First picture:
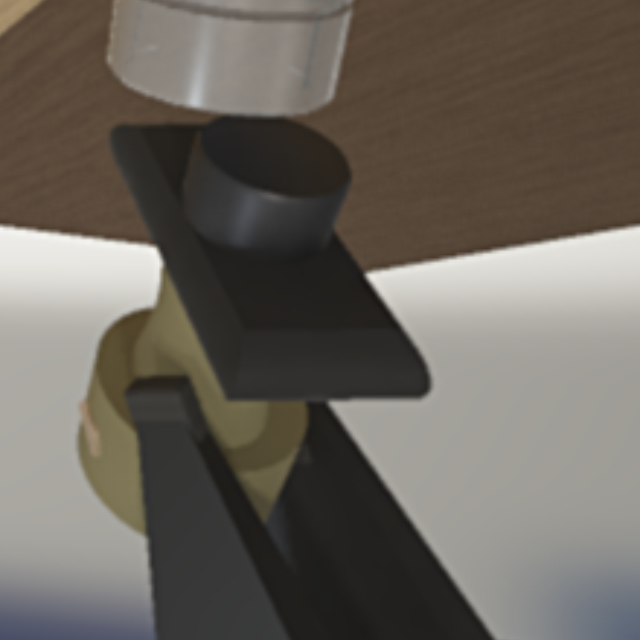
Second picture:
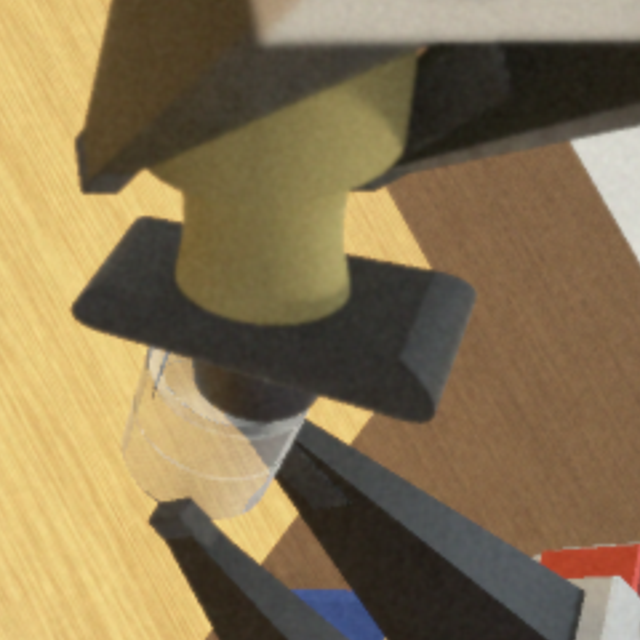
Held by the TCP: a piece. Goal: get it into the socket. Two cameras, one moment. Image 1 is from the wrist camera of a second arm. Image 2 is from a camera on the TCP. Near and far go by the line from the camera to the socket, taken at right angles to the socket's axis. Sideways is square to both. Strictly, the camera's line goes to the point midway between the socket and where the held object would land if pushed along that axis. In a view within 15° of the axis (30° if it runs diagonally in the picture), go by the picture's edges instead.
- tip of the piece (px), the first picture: [273, 152]
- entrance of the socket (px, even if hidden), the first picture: [215, 76]
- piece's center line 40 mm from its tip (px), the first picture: [197, 381]
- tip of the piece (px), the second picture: [255, 380]
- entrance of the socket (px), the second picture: [227, 372]
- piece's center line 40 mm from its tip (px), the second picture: [262, 134]
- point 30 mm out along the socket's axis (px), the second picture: [286, 225]
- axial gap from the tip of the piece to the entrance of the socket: 8 mm
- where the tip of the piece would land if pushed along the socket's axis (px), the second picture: [241, 412]
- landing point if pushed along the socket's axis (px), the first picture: [285, 90]
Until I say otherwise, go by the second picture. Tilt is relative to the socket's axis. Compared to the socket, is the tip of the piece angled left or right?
Right.
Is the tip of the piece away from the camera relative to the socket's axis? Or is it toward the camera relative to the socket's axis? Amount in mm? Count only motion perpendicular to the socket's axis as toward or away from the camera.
toward, 6 mm
